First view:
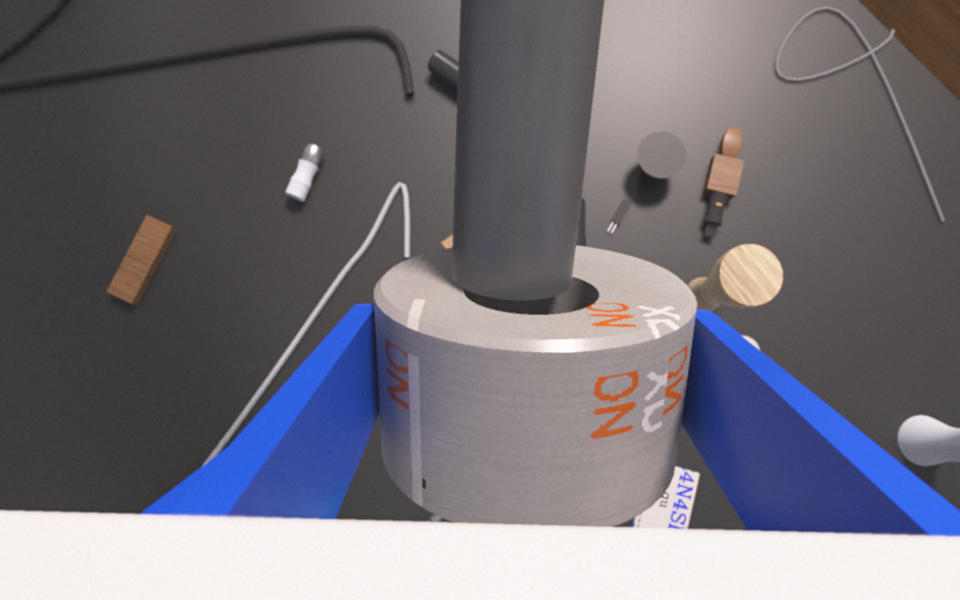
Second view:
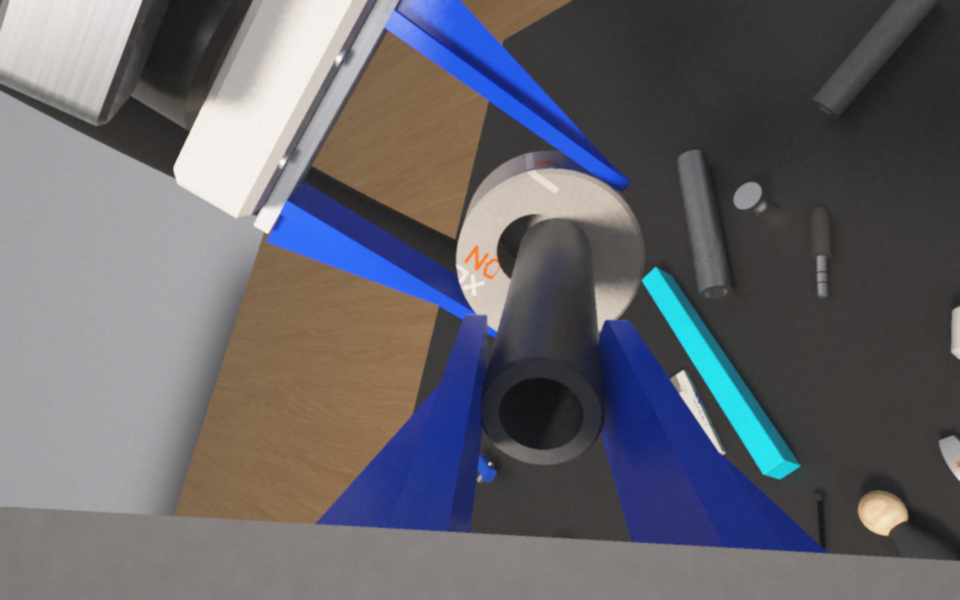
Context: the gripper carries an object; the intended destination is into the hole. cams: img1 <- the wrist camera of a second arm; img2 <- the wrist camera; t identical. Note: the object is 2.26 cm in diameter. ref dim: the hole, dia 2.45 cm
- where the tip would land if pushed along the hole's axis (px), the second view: (555, 252)
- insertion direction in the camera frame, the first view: [-0.01, 0.94, 0.34]
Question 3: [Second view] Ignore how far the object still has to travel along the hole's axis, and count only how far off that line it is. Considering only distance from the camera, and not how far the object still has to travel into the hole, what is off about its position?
It is too far from the camera
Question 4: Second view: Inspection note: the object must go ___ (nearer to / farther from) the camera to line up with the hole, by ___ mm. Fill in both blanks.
Nearer to, 1 mm
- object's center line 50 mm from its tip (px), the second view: (549, 317)
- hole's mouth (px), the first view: (530, 290)
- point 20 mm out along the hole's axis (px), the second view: (536, 273)
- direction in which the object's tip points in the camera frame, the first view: [-0.05, 0.92, 0.40]
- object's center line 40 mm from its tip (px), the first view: (528, 47)
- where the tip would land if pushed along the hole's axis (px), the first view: (511, 281)
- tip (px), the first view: (511, 276)
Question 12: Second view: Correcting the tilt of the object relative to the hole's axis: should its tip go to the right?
no
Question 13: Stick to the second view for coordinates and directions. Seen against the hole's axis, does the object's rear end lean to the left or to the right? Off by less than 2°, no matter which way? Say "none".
left
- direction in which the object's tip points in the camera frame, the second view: [0.14, -0.38, 0.92]
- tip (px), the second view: (555, 253)
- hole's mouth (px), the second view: (535, 251)
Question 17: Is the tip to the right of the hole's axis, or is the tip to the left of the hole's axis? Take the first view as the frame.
left
